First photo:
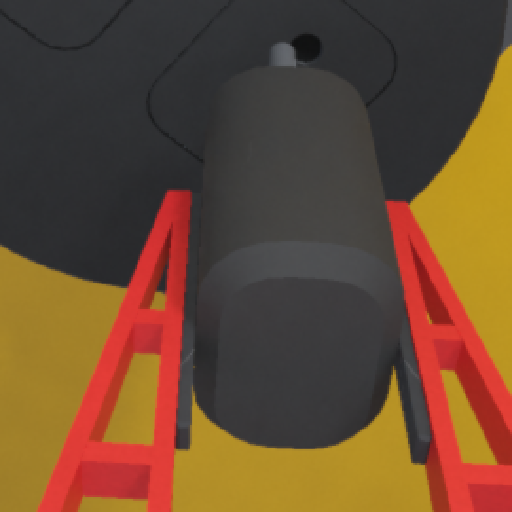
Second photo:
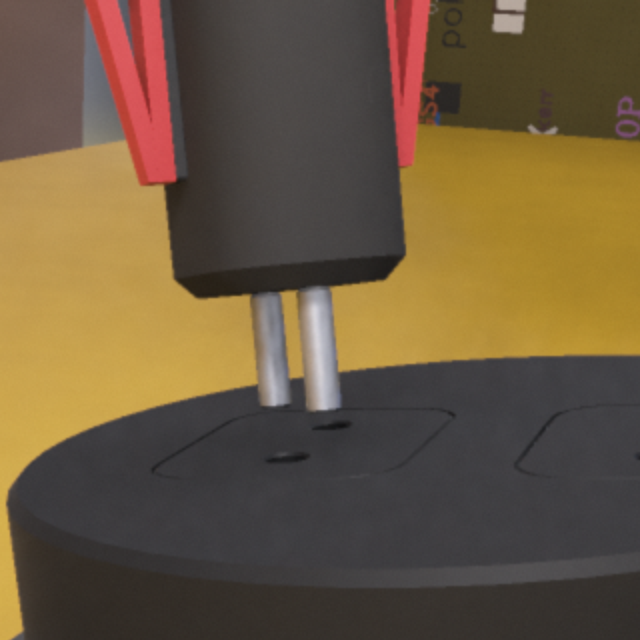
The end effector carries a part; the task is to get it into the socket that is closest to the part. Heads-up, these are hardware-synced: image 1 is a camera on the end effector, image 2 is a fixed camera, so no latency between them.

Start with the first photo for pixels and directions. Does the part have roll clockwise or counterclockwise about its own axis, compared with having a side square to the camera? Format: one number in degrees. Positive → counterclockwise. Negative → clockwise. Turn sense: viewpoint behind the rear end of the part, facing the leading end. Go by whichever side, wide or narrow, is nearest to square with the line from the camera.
-8
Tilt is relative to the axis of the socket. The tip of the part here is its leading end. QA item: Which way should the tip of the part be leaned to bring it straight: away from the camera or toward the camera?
The tip should be leaned 6° away from the camera.
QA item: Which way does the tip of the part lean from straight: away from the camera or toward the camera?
The tip leans 6° toward the camera.
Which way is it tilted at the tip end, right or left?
right
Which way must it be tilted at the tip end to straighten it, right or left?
left
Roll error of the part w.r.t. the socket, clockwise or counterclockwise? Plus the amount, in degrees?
Counterclockwise, 39 degrees
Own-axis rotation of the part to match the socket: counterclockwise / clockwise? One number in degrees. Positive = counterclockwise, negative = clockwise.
-39
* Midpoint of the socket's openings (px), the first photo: [270, 85]
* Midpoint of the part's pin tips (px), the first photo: [277, 96]
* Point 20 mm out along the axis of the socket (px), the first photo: [279, 140]
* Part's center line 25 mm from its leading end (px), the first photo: [284, 188]
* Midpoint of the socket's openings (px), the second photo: [309, 440]
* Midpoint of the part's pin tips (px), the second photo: [299, 410]
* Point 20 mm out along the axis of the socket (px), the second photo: [297, 289]
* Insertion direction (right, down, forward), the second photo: [0.08, 0.96, 0.26]
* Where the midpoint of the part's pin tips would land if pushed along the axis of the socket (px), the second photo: [301, 441]
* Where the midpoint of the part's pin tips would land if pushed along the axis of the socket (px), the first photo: [276, 86]
